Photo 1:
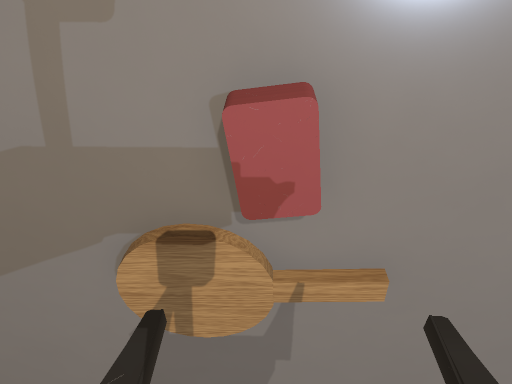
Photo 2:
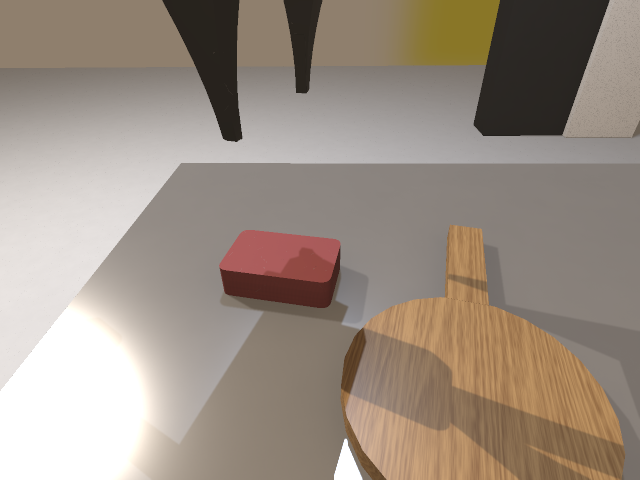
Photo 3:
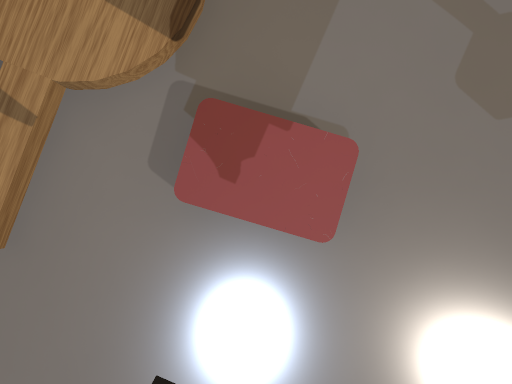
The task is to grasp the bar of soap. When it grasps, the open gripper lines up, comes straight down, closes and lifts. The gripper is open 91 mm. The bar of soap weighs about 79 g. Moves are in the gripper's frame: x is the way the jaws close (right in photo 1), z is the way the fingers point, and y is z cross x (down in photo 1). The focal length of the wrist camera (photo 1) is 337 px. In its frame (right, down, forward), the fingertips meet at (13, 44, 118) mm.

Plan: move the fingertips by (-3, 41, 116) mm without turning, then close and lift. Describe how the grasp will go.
It slips out as the fingers close.

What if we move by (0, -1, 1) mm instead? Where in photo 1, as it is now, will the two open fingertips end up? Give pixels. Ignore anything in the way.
(165, 310) and (426, 316)

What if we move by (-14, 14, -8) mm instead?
(128, 356) and (382, 363)
